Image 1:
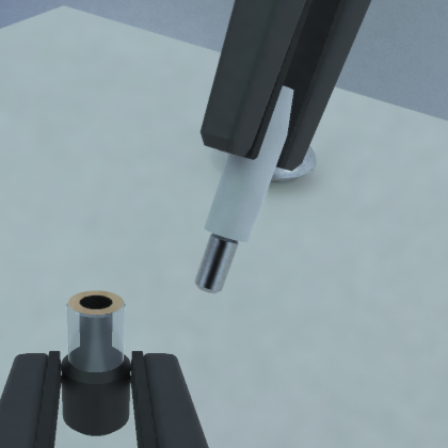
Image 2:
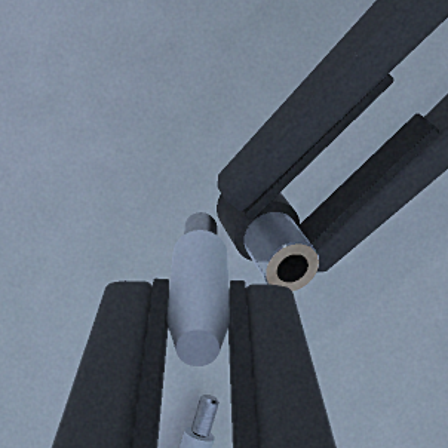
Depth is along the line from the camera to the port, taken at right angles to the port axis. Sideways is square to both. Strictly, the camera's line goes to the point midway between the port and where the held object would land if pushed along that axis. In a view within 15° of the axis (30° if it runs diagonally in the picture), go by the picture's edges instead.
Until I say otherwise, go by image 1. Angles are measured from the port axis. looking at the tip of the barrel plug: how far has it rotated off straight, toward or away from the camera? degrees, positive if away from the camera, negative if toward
-10°
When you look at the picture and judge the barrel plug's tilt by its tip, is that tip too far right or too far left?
The tip is too far left.
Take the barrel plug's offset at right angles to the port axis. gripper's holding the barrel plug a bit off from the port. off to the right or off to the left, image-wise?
to the right
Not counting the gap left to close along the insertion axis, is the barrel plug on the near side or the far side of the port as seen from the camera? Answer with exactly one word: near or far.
far
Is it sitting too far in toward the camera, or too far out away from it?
Too far out away from it
